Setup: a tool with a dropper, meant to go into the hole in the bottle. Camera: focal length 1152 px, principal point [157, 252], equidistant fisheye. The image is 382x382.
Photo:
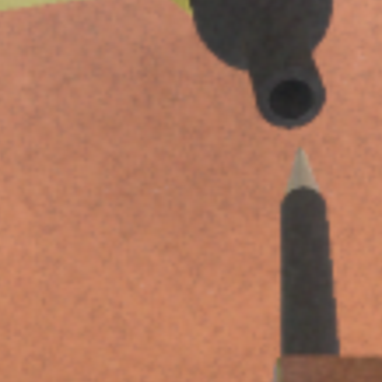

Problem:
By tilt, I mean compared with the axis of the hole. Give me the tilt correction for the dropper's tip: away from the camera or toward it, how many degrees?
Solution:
Toward the camera, 9.7°

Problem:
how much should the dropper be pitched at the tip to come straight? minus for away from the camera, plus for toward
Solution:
+9.7°

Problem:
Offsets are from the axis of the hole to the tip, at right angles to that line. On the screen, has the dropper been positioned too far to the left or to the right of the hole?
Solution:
It has been positioned too far to the left.

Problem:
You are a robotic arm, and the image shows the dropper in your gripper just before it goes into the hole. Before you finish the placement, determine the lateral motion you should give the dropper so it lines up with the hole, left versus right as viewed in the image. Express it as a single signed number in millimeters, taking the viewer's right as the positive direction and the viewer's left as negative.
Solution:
+1 mm

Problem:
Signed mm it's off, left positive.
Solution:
1 mm

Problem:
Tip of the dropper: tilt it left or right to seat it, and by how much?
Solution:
Left by 5.1°

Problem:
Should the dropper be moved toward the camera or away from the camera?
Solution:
toward the camera

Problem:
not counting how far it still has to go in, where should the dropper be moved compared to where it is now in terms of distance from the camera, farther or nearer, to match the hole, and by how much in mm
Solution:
nearer, 4 mm
